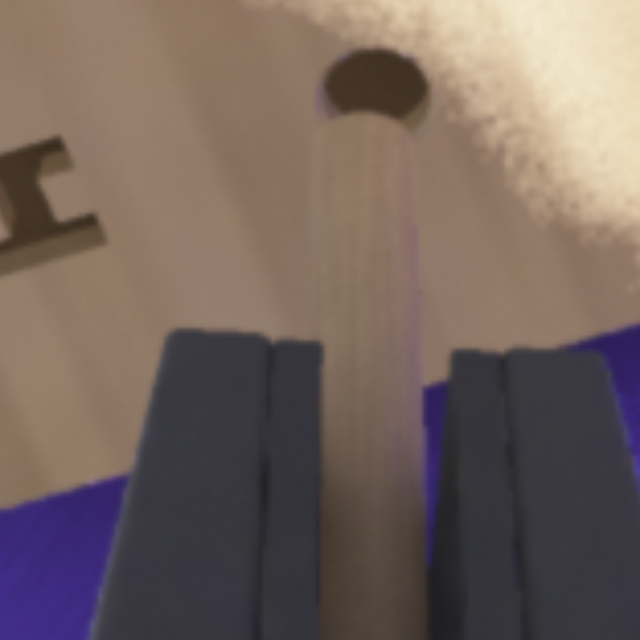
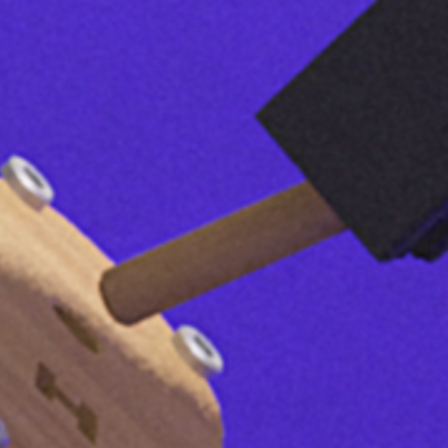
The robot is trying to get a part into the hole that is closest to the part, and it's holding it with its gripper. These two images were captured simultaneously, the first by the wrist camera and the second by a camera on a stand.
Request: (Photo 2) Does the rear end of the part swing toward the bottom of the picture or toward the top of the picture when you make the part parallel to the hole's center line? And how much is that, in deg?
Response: Up, 18°
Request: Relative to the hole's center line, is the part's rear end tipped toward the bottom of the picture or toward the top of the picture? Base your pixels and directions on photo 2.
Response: Down
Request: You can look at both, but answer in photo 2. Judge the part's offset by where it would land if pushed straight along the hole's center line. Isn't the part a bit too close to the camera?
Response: Yes
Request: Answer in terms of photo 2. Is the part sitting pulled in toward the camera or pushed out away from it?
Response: Pulled in toward the camera, 0.9 mm.
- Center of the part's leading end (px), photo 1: (362, 139)
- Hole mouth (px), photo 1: (376, 100)
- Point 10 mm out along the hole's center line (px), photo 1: (378, 184)
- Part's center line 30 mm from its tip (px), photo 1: (367, 571)
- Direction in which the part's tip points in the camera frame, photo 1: [-0.01, -0.70, 0.71]
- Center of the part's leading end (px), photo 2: (108, 302)
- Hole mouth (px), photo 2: (78, 327)
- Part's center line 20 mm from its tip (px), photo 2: (295, 219)
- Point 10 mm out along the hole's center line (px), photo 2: (153, 258)
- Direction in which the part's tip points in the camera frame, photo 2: [-0.86, 0.40, 0.32]
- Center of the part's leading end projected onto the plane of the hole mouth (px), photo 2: (78, 330)
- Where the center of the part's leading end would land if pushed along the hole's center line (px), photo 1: (362, 105)
